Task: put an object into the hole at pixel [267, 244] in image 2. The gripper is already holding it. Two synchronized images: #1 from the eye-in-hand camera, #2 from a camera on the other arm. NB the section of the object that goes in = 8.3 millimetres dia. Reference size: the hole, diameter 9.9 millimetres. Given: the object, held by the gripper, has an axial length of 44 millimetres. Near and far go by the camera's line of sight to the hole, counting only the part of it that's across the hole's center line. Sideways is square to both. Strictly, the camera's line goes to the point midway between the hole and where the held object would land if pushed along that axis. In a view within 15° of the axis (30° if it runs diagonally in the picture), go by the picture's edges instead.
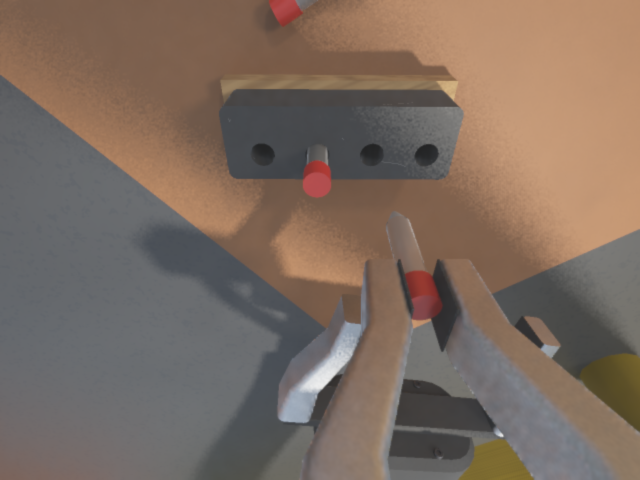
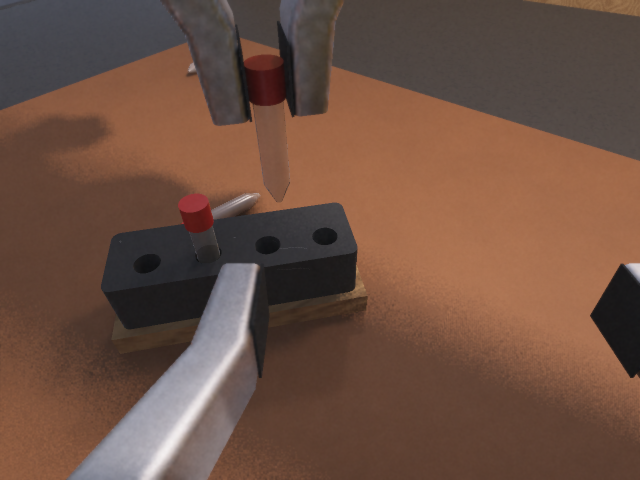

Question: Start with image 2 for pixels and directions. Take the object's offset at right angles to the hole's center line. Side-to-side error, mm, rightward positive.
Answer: 5.9 mm

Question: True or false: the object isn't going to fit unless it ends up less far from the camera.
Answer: False
